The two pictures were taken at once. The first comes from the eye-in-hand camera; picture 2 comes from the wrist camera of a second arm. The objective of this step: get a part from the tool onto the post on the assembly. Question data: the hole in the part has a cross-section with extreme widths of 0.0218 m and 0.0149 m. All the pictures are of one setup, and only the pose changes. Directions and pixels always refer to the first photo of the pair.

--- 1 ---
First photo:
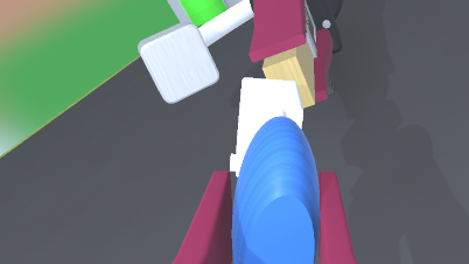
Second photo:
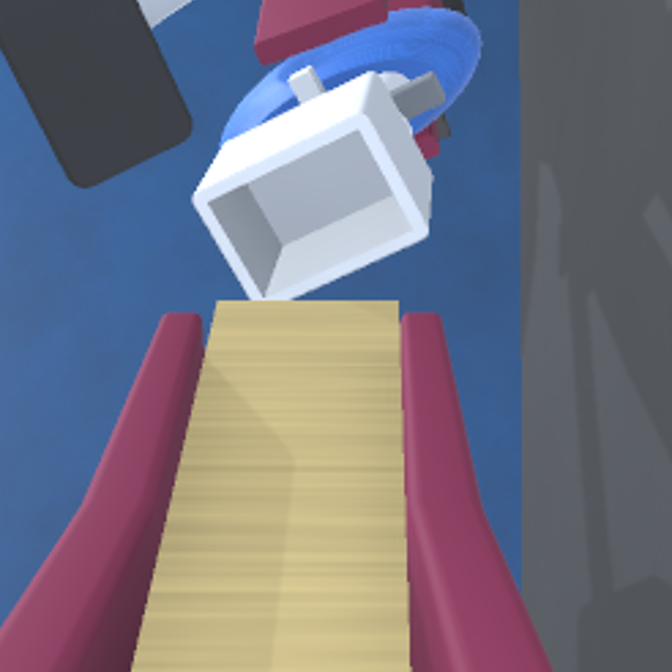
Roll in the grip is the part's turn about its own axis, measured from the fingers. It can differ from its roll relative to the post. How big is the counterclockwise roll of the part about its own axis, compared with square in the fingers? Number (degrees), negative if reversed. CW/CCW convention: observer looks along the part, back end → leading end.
-7
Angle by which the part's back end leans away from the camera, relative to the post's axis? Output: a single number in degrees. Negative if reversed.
1
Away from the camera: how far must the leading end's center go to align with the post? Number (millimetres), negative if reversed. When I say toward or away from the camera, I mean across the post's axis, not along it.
-2.7
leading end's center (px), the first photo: [266, 113]
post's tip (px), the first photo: [289, 86]
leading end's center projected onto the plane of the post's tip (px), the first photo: [270, 91]

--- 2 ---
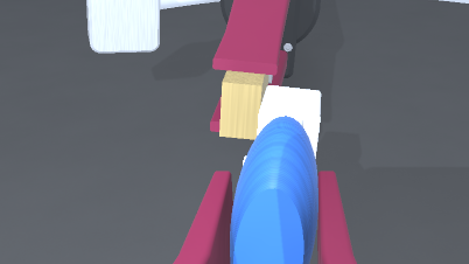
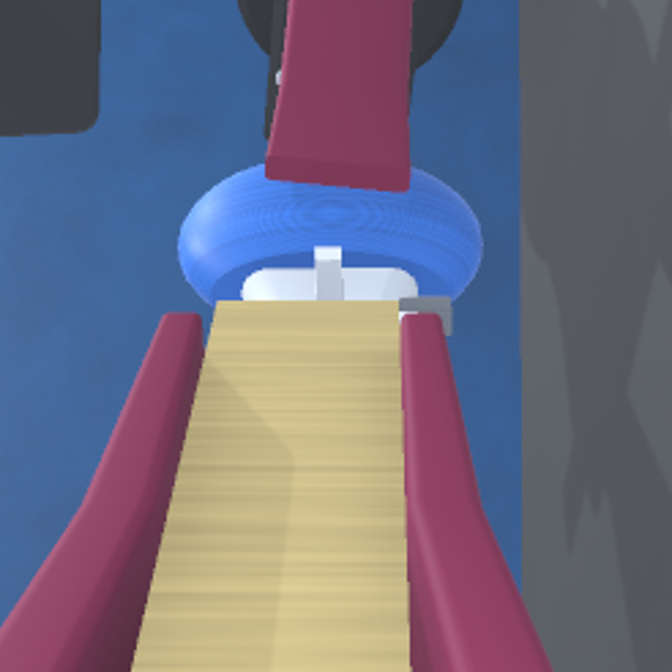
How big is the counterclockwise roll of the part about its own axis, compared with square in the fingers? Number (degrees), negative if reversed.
-6
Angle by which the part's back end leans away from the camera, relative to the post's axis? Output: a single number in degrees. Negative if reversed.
-1
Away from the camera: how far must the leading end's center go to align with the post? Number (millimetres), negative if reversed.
-0.4
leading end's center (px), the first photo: [290, 122]
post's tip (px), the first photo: [240, 111]
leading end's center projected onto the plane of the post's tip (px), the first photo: [290, 121]

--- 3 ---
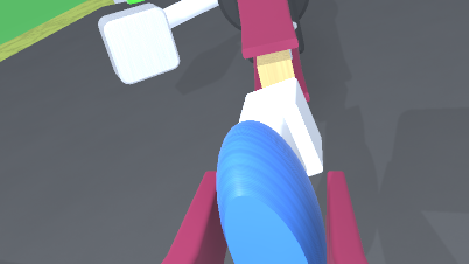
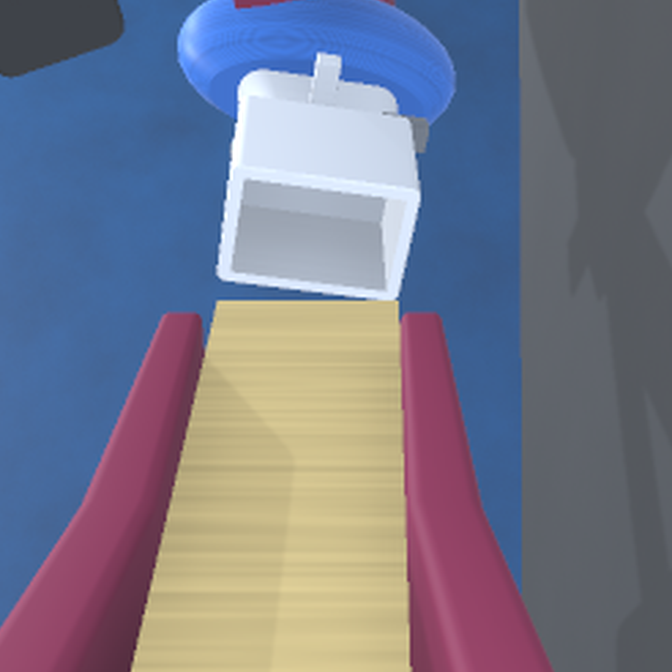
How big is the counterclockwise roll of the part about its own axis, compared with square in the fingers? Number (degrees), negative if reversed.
21
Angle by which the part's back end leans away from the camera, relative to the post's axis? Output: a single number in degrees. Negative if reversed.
-2
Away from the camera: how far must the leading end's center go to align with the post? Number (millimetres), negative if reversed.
0.3
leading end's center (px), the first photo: [284, 117]
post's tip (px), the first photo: [279, 86]
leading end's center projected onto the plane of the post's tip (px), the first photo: [279, 85]

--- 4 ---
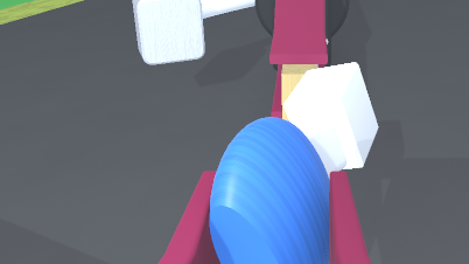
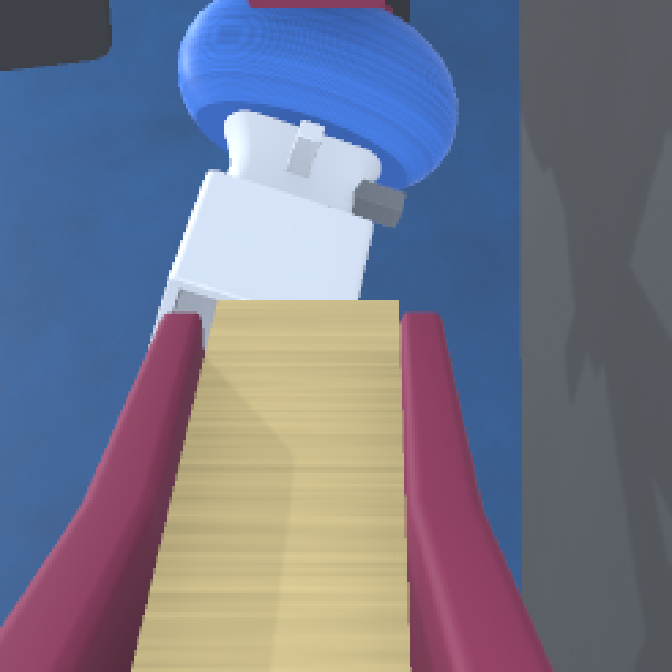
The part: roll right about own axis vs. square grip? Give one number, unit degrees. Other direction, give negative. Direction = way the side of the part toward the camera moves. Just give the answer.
-20
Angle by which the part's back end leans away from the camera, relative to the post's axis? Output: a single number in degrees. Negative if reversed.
8
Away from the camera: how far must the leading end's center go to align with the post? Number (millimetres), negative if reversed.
9.3
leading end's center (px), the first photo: [342, 99]
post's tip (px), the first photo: [299, 99]
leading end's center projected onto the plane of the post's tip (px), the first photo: [338, 74]

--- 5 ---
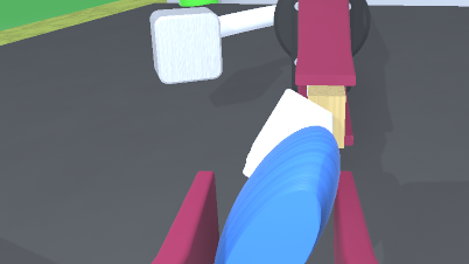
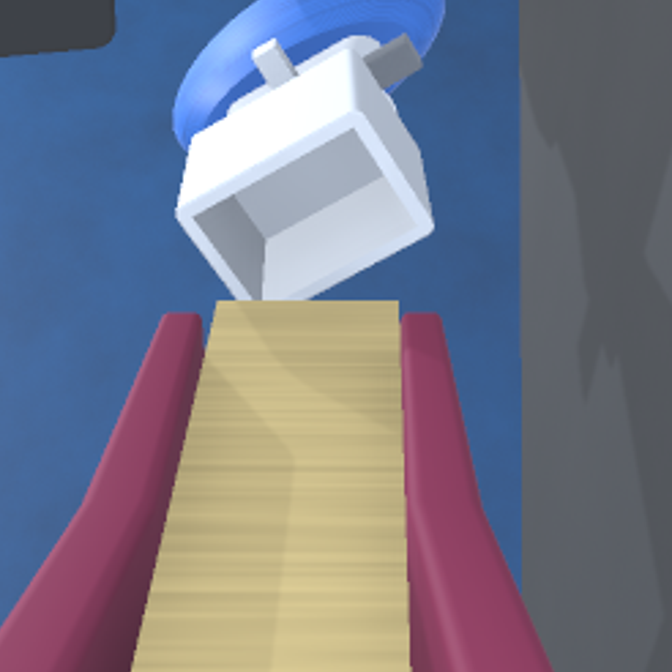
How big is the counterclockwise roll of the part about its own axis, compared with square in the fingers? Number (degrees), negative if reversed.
-31
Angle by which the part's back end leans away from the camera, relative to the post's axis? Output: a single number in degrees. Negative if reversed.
-3
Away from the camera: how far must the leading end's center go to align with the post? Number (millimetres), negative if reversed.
0.4
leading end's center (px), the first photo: [292, 130]
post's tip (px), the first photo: [326, 122]
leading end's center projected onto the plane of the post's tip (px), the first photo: [293, 120]

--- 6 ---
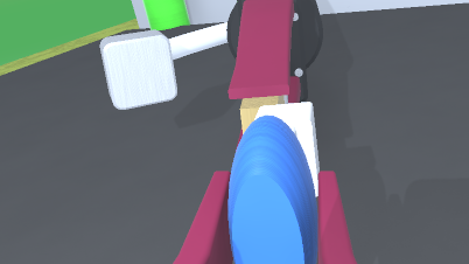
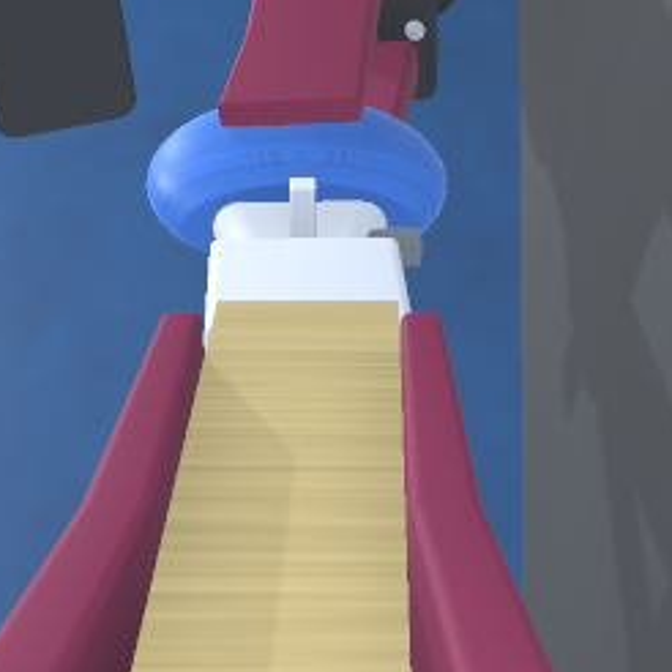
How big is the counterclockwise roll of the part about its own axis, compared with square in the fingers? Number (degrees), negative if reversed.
6
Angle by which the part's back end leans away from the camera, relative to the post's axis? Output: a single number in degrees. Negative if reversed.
-4
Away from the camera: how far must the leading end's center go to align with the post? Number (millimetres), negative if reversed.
2.2
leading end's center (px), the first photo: [289, 139]
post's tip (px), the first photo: [261, 134]
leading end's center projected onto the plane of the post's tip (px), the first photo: [289, 130]
